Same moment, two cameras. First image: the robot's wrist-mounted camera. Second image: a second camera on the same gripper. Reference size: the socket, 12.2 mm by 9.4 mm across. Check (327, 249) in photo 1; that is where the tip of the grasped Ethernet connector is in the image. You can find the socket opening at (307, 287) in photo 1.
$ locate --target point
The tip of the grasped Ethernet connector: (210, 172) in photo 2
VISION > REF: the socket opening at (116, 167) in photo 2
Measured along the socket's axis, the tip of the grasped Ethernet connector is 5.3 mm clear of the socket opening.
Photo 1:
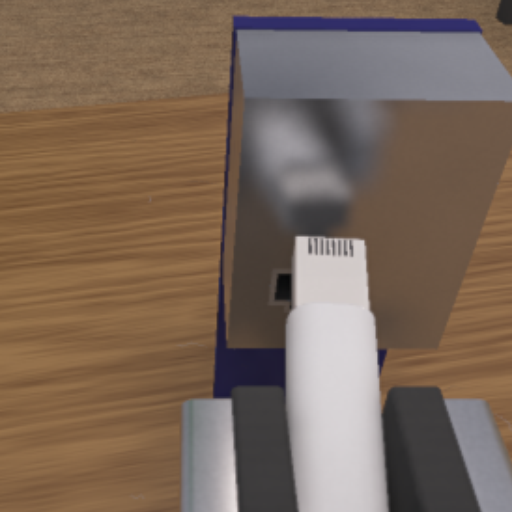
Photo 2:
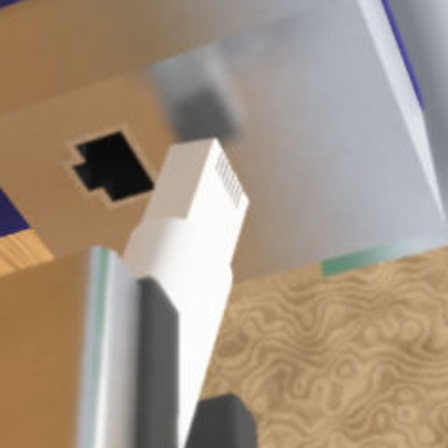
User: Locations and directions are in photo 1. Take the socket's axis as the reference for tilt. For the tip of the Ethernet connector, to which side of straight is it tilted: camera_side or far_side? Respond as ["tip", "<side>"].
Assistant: ["tip", "camera_side"]
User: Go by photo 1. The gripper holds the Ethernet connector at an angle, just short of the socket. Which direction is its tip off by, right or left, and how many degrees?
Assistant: Right, 8 degrees
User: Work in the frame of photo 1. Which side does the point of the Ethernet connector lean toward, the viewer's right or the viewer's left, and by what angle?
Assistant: The viewer's right, 8°
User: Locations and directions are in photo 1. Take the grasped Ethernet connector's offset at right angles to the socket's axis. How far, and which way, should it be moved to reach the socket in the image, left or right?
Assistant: 5 mm left
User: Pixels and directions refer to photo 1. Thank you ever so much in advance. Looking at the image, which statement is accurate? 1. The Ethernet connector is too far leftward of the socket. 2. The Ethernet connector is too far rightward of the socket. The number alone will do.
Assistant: 2
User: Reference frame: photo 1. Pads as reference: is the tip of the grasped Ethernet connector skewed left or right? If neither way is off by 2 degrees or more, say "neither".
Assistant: Right
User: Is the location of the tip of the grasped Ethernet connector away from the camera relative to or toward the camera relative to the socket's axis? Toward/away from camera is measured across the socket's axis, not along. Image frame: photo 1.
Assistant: Toward
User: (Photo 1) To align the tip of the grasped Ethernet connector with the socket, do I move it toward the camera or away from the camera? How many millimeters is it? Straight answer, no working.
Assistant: Away, 13 mm
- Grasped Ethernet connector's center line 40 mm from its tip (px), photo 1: (334, 463)
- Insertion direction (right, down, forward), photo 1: [0.00, -0.70, 0.72]
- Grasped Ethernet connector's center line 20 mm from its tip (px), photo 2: (172, 285)
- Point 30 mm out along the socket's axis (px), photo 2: (103, 339)
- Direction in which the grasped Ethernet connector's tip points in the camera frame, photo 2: [0.27, -0.70, 0.66]
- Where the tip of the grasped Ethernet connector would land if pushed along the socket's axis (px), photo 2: (209, 145)
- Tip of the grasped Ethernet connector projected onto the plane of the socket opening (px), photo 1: (323, 231)
